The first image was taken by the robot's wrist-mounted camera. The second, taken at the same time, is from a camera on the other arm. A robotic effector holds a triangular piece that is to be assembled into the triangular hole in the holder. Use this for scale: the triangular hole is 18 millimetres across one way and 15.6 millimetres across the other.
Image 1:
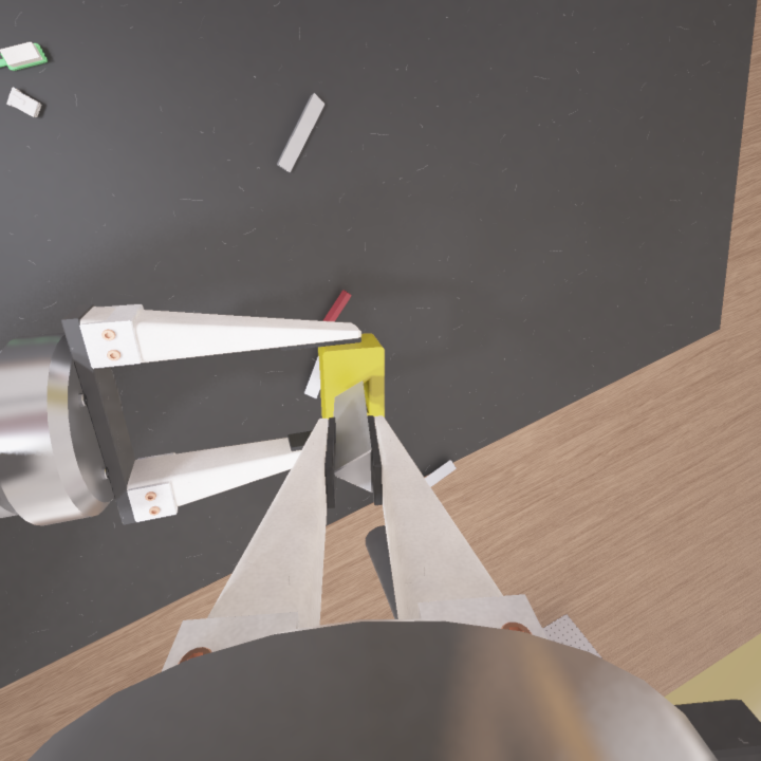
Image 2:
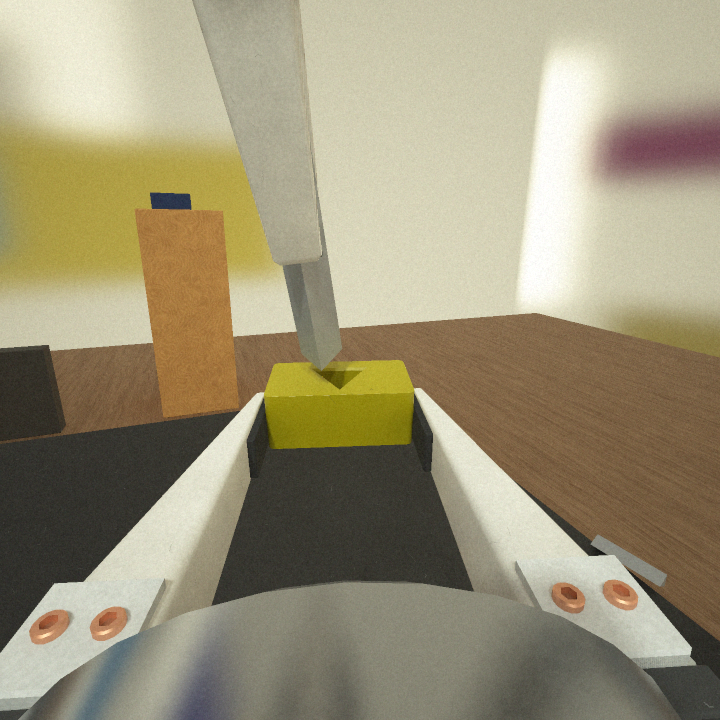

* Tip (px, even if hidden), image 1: (353,396)
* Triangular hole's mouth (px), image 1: (358,398)
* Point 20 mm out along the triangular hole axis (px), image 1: (368,419)
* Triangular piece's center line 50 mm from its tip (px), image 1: (356,447)
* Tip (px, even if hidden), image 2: (321,358)
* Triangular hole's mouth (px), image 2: (339,374)
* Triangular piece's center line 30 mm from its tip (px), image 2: (306,276)
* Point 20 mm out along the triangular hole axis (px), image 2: (338,321)
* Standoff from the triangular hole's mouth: 8 mm
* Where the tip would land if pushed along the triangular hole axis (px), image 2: (322,379)
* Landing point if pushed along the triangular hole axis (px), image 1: (350,388)
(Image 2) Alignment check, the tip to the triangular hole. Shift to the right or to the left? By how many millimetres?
Right, 6 mm
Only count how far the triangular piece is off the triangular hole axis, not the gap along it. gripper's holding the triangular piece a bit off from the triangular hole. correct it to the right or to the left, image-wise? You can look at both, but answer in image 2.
to the right
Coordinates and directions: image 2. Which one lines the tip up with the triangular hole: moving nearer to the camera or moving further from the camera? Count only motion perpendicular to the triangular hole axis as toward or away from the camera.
Further
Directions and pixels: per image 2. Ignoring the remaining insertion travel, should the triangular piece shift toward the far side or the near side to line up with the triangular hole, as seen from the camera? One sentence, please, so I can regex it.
It should shift toward the far side.
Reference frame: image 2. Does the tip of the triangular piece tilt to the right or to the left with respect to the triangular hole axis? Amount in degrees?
Right, 7 deg
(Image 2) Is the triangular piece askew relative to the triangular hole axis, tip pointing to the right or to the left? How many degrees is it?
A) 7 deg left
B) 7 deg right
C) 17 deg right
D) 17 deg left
B
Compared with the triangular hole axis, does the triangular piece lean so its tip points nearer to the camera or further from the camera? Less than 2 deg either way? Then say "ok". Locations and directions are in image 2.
Further
